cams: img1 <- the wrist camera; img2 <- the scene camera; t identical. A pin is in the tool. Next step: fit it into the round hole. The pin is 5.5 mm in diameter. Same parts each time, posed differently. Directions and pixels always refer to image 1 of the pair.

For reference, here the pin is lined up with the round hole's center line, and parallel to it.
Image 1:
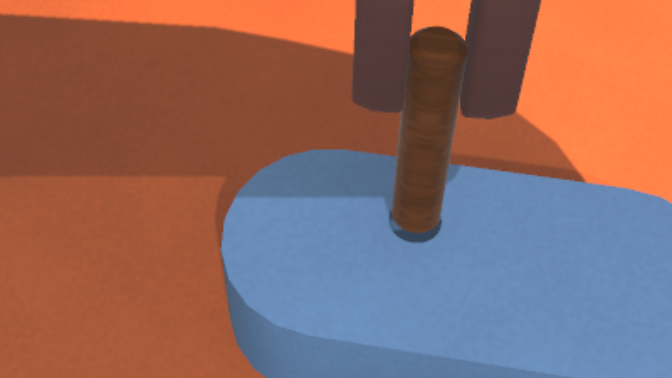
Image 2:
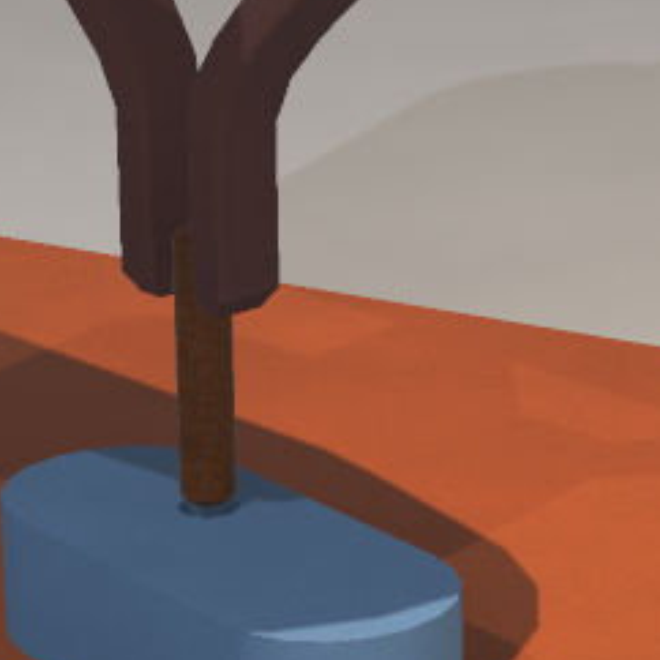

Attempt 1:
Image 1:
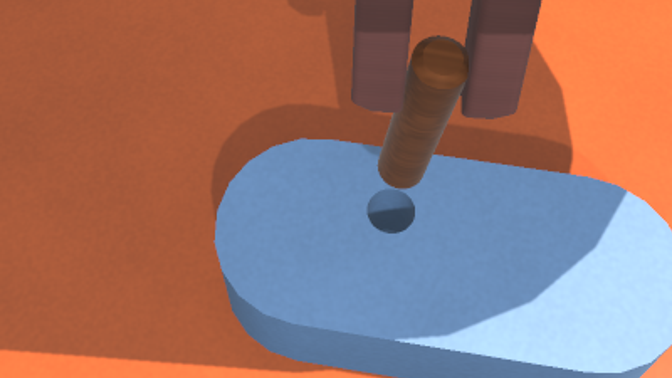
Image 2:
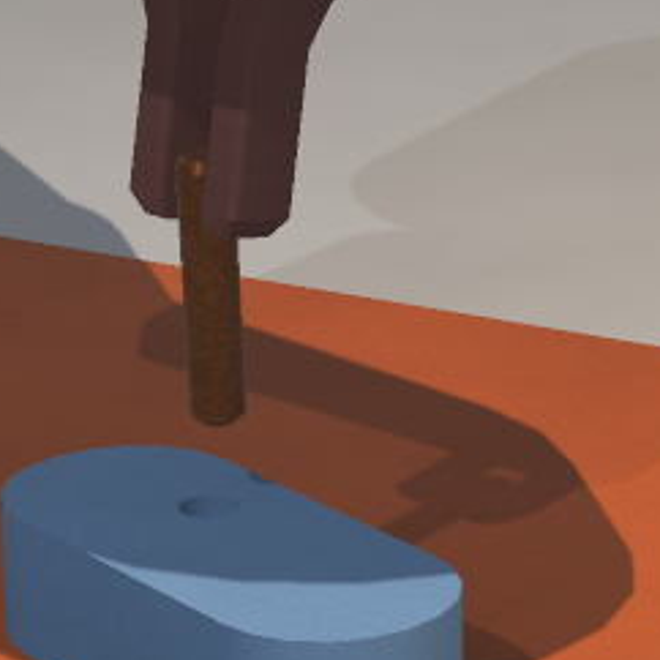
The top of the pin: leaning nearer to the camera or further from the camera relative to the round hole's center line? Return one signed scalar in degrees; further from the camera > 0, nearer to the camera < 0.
-6
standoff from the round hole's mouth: 9.0 mm

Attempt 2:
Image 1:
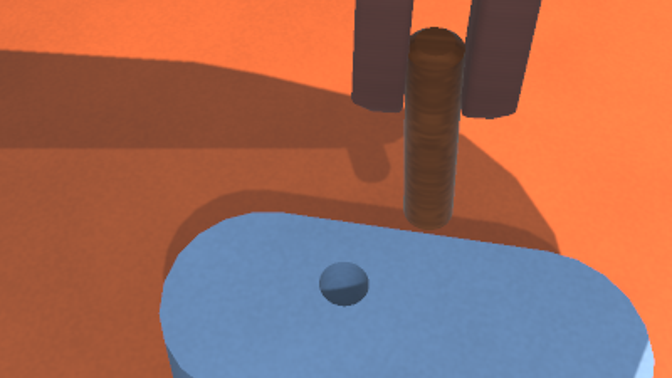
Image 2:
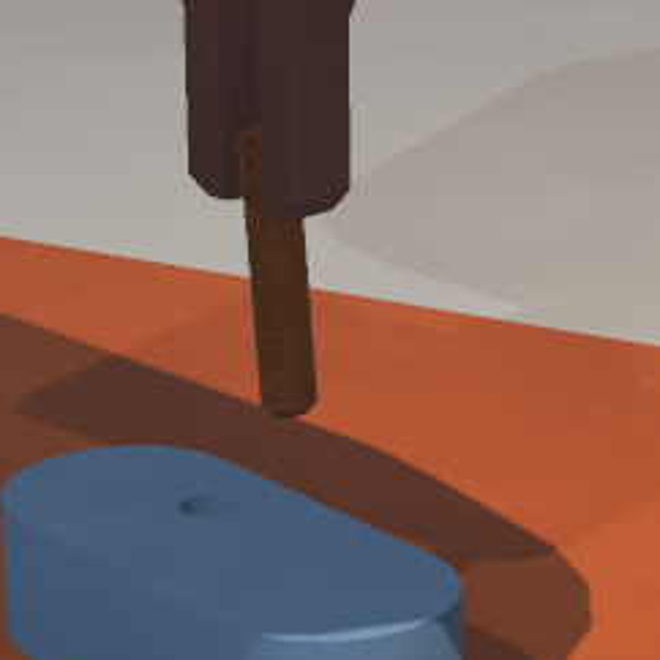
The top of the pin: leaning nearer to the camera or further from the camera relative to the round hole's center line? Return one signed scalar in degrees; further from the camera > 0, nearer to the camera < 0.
-2
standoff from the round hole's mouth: 11.4 mm
